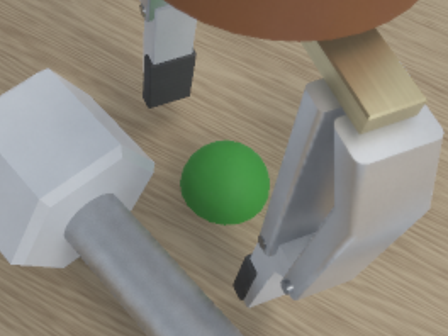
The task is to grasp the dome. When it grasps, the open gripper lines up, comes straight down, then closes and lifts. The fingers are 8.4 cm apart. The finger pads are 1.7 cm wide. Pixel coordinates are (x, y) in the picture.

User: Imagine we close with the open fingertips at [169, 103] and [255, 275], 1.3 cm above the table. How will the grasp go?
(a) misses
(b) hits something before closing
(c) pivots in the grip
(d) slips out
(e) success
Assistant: d
